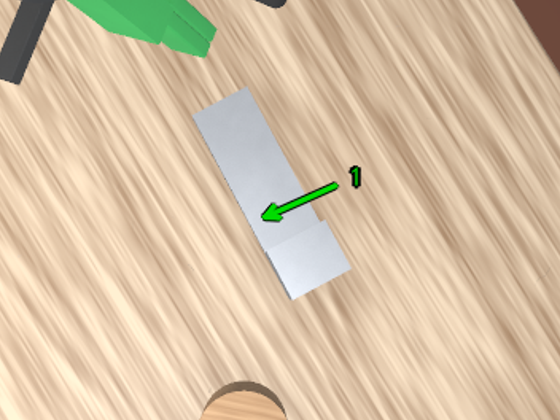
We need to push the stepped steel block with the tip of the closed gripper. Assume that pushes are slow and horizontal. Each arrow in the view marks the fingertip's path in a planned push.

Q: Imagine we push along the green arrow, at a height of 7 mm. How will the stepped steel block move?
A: It slides, and turns counterclockwise by about 40° (seen from above).
